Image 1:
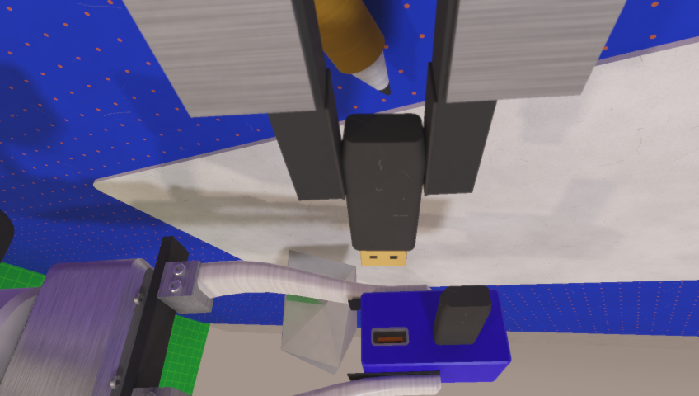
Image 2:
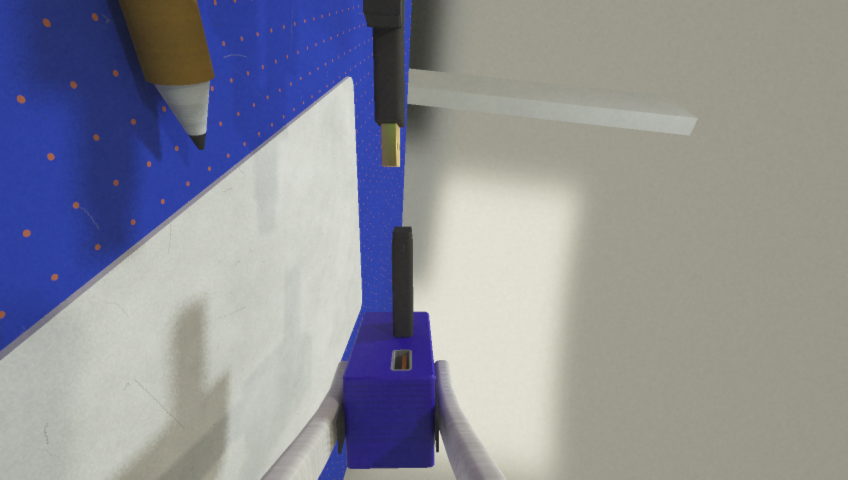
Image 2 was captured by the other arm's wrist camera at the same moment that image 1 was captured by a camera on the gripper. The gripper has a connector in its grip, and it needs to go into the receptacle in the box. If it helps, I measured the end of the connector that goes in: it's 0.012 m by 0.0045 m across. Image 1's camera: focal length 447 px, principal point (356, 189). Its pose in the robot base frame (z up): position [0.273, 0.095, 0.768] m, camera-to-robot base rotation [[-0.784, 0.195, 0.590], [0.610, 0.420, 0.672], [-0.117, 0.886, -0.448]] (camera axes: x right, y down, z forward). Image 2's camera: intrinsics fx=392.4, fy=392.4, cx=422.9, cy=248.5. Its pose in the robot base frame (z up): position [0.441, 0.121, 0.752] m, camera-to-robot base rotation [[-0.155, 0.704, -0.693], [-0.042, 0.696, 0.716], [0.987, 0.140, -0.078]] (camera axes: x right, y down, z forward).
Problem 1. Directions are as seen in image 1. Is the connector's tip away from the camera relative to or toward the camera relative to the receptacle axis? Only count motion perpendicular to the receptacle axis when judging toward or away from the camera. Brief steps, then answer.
Image 1: tip at (383, 258), receptacle at (389, 336)
Image 2: tip at (391, 166), receptacle at (401, 359)
Let g be the gap along the axis, d the offset away from image 1's camera, and s the offset to the right in image 1
s ≈ -0.9 mm
In image 1 it looks 20.0 mm out along the axis: 0.28 g + 0.96 d + 0.01 s = 20.0
In image 2 it looks 56.1 mm out along the axis: 0.88 g + 0.02 d + 0.47 s = 56.1
Solving: g = 64.2 mm, d = 2.1 mm
So: away
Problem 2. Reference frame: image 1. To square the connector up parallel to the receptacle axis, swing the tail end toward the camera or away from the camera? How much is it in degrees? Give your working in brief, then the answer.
If it were straight, the connector would be seen about 25° from end-on
It's seen about 25° from end-on
Its tail end leans 25 - 25 = 0°
So: 0°
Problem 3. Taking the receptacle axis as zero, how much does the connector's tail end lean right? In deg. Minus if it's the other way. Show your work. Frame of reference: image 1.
Tip at (383, 258)
50 mm back along its center line: (383, 137)
If it were straight, that would be at (377, 137)
The difference has a component of 6.1 px right
At about 5.58 px/mm, that's 6.1 / 5.58 = 1.1 mm
Its tail end leans asin(1.1 / 50) = 1° that way, so its tip points left
So: +1
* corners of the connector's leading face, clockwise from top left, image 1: (361, 251), (405, 251), (405, 266), (361, 266)
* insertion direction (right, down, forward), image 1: [0.07, 0.56, 0.82]
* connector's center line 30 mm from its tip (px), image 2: (389, 59)
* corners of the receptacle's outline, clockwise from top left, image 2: (394, 351), (409, 350), (409, 369), (392, 369)
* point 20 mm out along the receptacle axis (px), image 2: (401, 303)
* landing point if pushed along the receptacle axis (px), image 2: (394, 361)
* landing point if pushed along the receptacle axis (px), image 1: (387, 330)
